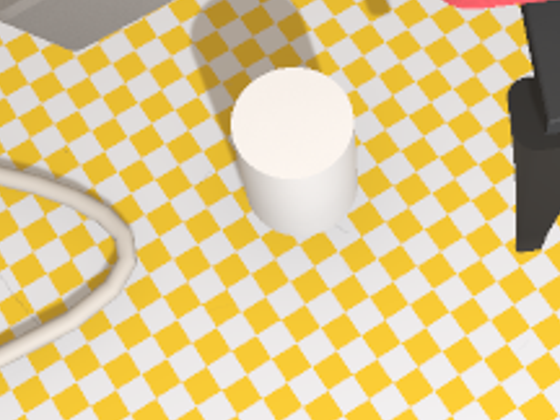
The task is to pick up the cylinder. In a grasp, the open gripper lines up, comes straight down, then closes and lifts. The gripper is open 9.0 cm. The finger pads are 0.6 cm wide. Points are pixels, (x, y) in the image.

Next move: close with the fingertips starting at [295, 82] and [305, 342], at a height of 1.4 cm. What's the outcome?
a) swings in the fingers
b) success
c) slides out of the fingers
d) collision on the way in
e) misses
b
